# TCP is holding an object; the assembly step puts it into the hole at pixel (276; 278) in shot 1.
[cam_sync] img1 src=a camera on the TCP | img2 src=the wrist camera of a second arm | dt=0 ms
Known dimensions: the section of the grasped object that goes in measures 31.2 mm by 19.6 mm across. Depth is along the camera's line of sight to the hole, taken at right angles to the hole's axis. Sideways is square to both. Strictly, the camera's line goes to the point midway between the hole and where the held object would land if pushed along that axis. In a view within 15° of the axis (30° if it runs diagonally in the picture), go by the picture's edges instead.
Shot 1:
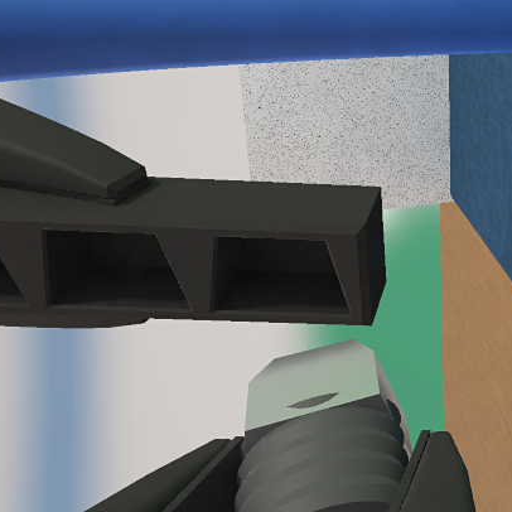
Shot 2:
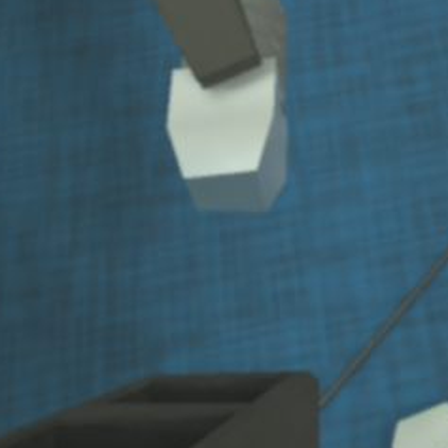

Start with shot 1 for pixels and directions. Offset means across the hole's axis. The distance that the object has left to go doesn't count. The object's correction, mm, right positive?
-18.3 mm
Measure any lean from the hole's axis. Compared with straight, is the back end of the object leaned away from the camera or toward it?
Toward the camera
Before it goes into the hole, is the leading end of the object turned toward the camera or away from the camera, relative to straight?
away
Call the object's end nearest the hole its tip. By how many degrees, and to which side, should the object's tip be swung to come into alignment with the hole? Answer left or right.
16 degrees, right
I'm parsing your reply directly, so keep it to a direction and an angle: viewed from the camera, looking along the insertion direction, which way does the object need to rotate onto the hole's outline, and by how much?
clockwise 5°
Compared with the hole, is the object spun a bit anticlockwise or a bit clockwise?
anticlockwise
